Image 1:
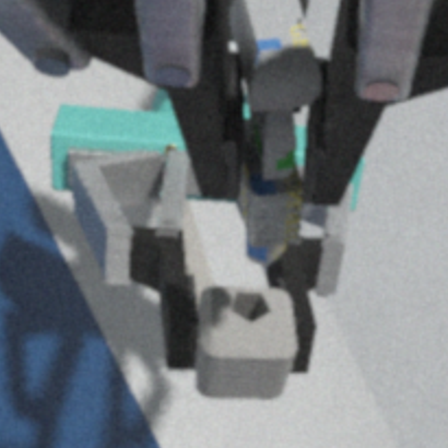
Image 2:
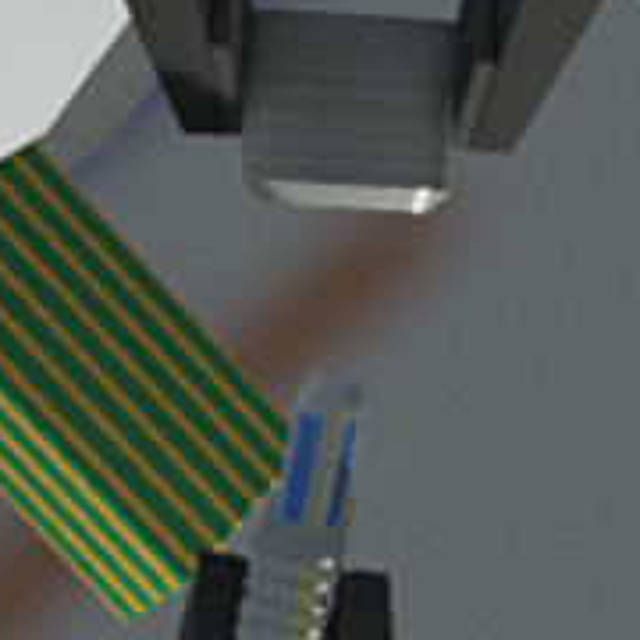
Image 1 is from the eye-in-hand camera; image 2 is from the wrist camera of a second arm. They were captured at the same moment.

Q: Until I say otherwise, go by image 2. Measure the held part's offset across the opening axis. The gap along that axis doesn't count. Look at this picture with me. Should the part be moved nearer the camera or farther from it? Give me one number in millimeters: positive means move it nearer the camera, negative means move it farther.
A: +3 mm
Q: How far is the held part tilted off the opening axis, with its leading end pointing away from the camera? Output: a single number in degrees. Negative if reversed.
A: -9
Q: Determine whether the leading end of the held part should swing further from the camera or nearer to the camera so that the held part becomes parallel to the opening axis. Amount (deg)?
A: 9° further
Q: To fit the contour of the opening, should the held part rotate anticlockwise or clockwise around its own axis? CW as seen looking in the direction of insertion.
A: Clockwise
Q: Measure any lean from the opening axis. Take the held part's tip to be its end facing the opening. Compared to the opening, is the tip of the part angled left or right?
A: Right.
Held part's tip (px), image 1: (263, 256)
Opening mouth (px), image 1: (250, 305)
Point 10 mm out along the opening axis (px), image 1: (255, 280)
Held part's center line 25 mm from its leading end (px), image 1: (267, 187)
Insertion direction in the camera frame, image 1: [-0.17, 0.60, 0.78]
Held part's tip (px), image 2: (335, 377)
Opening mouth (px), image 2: (347, 204)
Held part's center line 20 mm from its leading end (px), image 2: (307, 518)
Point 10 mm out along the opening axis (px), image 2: (342, 287)
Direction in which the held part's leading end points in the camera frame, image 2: [0.19, -0.93, -0.32]
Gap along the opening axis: 22 mm
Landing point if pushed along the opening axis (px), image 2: (346, 203)
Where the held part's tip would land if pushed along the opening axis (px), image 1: (250, 315)
